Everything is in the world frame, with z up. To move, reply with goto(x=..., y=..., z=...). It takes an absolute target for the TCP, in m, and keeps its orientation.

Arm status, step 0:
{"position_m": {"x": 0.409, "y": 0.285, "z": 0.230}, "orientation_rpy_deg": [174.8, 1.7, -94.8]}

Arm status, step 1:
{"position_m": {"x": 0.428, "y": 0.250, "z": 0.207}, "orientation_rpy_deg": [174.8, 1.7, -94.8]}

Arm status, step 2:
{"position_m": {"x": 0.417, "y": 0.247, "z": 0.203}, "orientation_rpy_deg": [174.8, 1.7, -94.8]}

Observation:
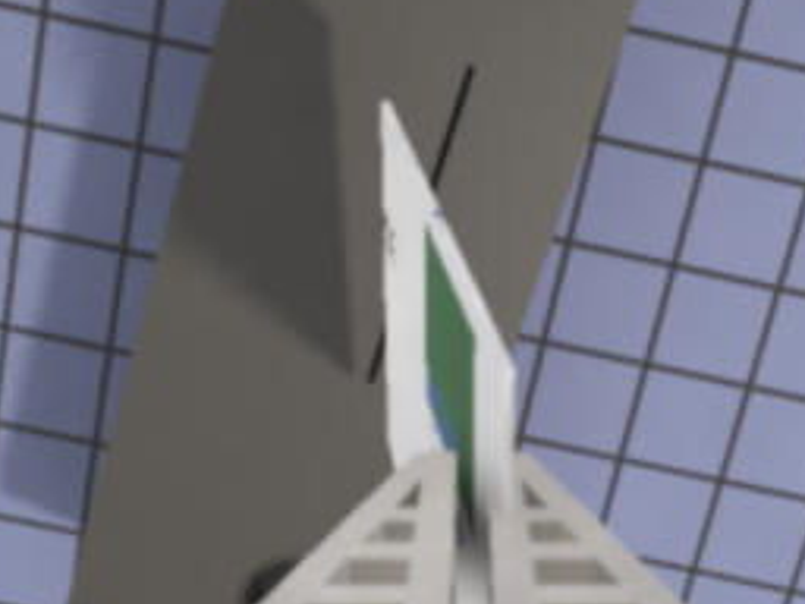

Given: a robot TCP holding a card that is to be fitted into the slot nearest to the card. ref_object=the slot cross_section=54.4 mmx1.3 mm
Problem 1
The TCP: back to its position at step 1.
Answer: goto(x=0.428, y=0.250, z=0.207)
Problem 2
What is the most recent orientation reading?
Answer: [174.8, 1.7, -94.8]
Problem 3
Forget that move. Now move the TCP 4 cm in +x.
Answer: goto(x=0.457, y=0.247, z=0.203)
